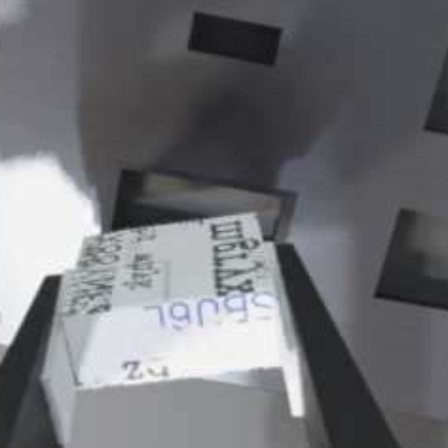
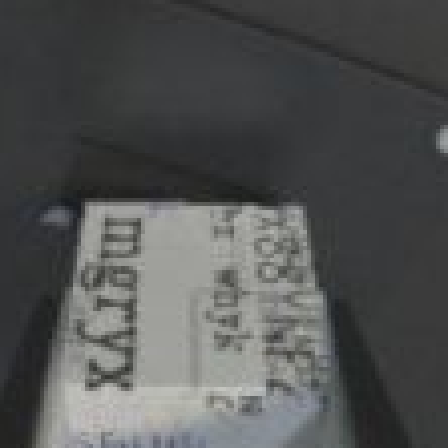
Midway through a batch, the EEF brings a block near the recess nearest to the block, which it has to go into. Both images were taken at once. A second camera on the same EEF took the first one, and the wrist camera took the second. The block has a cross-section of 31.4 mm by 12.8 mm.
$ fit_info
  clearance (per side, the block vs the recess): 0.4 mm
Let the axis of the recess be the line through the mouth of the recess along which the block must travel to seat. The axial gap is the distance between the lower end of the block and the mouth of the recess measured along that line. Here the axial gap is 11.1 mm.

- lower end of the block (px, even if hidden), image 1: (174, 256)
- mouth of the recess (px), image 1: (196, 218)
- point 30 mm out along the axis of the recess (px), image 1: (199, 274)
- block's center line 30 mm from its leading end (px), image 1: (172, 323)
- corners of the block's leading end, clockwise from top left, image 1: (86, 236), (253, 214), (260, 275), (98, 296)
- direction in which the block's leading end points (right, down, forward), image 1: [0.01, -0.38, 0.92]
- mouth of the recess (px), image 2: (162, 209)
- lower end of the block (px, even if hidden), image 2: (192, 237)
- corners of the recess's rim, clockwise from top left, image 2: (78, 146), (270, 205), (238, 265), (55, 213)
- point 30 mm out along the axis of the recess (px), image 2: (157, 341)
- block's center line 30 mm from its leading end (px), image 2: (194, 387)
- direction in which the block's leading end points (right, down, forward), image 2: [-0.02, -0.60, 0.80]
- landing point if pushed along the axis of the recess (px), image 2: (192, 194)
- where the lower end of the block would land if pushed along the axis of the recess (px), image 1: (174, 236)
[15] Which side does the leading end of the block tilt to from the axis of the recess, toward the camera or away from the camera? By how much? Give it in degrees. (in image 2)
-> 0°
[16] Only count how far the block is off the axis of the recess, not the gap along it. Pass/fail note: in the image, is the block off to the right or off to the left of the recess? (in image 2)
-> Off to the right
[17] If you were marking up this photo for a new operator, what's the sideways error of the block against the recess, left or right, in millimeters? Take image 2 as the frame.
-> Right, 4.8 mm
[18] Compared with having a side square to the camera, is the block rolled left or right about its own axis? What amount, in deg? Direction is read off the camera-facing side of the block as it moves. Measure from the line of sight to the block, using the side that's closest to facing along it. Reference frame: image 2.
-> right, 2°
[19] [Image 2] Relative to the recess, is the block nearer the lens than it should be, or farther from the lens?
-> Nearer
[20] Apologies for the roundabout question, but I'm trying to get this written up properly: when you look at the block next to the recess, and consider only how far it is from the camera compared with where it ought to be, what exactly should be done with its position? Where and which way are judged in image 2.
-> Move it farther from the camera
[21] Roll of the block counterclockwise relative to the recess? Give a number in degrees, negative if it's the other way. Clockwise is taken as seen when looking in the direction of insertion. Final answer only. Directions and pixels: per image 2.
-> 19
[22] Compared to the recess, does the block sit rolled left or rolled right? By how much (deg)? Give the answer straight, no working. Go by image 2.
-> left, 19°
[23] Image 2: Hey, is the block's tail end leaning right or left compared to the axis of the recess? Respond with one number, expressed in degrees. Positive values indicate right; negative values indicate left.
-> 0
